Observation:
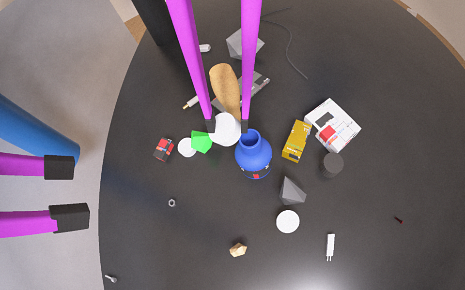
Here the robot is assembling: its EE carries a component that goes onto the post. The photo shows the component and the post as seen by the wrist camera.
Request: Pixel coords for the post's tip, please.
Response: (249, 138)
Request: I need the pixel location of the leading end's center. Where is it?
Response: (228, 131)
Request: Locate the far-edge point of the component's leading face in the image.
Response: (224, 119)
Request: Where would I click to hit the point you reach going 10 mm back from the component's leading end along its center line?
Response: (222, 128)
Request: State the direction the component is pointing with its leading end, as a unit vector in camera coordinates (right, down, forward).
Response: [0.50, 0.23, 0.83]
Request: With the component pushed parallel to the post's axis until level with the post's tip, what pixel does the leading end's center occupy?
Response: (232, 139)
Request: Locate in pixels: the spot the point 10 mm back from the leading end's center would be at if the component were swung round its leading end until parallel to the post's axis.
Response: (225, 125)
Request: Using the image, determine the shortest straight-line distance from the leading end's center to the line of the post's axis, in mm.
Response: 16.5 mm
